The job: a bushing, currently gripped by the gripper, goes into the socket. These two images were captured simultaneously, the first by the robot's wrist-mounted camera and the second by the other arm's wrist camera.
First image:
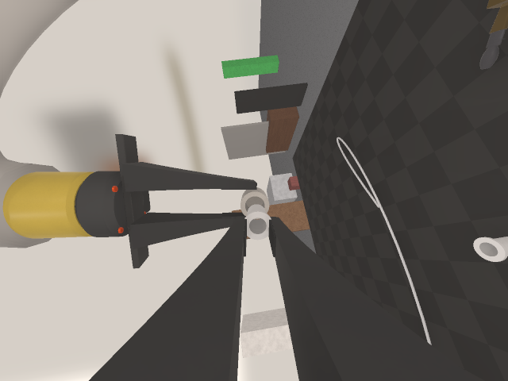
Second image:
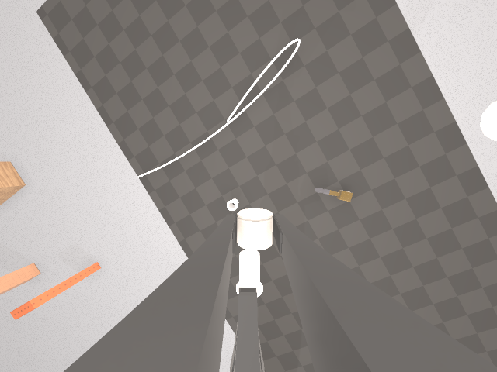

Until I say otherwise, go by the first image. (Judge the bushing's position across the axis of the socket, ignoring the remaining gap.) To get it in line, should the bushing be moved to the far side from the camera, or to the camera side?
To the camera side, 3.8 mm.
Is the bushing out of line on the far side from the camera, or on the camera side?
On the far side from the camera, 3.8 mm.
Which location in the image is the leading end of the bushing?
[256, 213]
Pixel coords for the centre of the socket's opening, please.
[254, 205]
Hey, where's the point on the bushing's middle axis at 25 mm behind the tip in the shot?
[257, 224]
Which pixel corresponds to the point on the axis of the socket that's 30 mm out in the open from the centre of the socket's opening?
[256, 217]
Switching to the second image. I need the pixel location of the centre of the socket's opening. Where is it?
[254, 243]
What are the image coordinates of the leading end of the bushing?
[249, 253]
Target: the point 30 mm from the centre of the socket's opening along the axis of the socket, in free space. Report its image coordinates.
[254, 281]
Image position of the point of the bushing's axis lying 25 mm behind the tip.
[249, 285]
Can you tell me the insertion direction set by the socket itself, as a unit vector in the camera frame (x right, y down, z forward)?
[0.00, -1.00, -0.09]
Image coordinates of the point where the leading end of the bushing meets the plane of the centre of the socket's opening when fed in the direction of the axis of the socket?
[249, 242]
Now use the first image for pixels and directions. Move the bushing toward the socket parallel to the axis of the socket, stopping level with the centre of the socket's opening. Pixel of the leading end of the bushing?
[256, 209]
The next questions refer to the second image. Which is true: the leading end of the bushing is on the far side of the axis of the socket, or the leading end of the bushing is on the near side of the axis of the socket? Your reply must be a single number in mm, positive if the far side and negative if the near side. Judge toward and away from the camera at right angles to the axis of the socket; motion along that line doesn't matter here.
1.0
